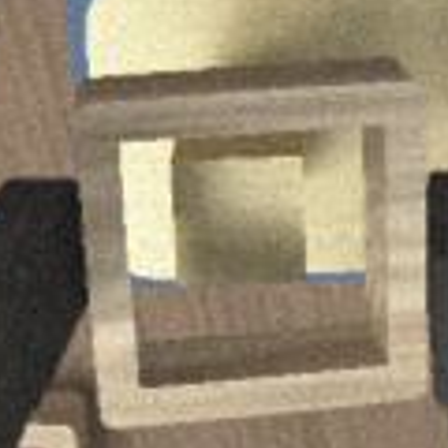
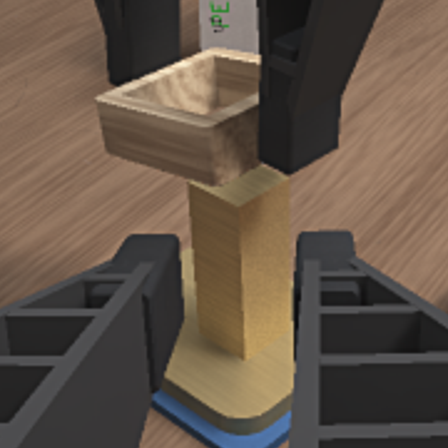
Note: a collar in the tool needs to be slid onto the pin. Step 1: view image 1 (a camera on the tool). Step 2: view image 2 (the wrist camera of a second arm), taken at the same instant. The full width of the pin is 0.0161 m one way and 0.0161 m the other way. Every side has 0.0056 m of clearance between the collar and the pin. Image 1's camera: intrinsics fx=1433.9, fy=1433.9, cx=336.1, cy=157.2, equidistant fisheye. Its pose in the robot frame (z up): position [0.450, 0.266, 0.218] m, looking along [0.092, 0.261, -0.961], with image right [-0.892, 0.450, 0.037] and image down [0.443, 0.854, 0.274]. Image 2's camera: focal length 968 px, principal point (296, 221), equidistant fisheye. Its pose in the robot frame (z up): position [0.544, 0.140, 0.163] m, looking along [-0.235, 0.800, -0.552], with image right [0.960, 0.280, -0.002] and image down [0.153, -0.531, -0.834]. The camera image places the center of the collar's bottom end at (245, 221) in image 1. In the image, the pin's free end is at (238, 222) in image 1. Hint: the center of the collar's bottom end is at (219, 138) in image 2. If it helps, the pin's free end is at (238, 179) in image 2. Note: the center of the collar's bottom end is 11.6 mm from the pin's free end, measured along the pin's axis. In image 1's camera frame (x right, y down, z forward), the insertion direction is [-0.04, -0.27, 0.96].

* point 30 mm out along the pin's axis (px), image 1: (230, 316)
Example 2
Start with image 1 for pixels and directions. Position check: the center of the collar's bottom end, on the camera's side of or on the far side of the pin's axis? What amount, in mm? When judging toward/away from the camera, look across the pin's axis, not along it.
4.1 mm to the camera's side
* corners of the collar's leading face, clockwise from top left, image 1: (73, 76), (399, 54), (403, 352), (98, 380)
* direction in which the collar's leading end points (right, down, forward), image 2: [0.11, 0.88, 0.46]
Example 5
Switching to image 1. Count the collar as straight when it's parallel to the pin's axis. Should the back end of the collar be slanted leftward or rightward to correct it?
It should be slanted leftward.
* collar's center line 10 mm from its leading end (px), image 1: (256, 251)
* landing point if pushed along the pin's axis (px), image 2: (221, 184)
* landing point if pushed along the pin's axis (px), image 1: (247, 191)
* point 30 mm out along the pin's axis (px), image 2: (233, 55)
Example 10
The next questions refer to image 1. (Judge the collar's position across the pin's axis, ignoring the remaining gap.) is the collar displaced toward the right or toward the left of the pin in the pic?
toward the right
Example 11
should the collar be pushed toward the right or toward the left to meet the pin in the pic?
toward the left
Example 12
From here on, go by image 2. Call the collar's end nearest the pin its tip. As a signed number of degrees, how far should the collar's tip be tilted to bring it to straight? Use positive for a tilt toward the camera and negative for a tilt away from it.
-6.2°
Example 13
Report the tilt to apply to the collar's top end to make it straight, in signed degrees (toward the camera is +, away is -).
+6.2°
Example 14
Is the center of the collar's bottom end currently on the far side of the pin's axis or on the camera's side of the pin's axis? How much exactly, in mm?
1.8 mm to the camera's side
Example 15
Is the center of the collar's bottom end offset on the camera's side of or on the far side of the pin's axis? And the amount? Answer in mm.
1.8 mm to the camera's side
